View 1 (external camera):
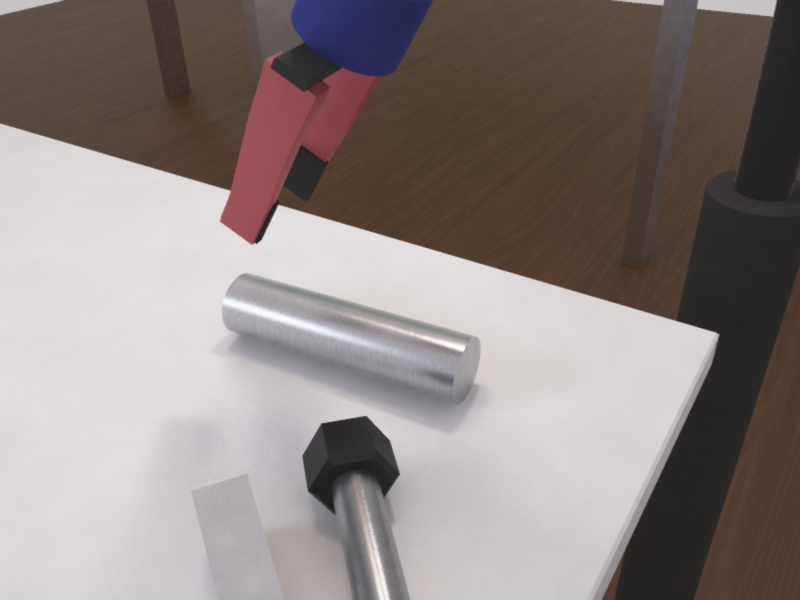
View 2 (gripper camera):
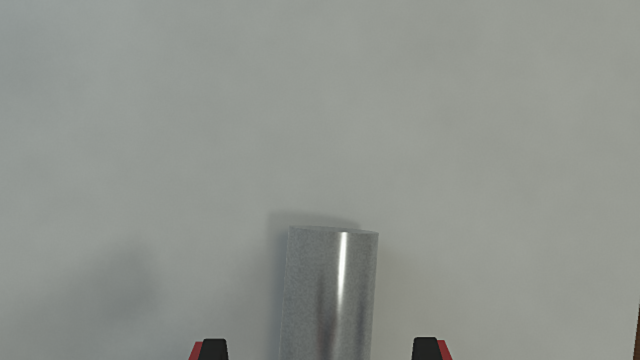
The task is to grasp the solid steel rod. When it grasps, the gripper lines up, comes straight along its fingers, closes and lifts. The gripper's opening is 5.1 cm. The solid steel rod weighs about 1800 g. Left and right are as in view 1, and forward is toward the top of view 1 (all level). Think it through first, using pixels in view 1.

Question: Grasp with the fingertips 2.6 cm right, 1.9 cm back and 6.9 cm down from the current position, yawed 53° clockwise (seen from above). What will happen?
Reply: Open fingertips: (277, 326) and (357, 313)
Their height above the table: 3.3 cm
Way in: a finger hits the solid steel rod at (371, 317).
Answer: A finger hits the solid steel rod on the way in.
